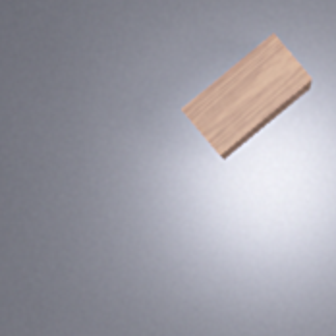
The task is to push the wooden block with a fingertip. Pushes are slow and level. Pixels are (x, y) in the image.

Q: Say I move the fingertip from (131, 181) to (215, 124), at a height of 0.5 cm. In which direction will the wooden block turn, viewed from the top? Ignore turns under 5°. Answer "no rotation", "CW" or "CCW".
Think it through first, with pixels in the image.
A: In the image, it goes mostly right.
The center of mass is at (248, 98).
The push's line passes through the center of mass.
Pushing right, through the center of mass, slides it with almost no turn.
Answer: no rotation
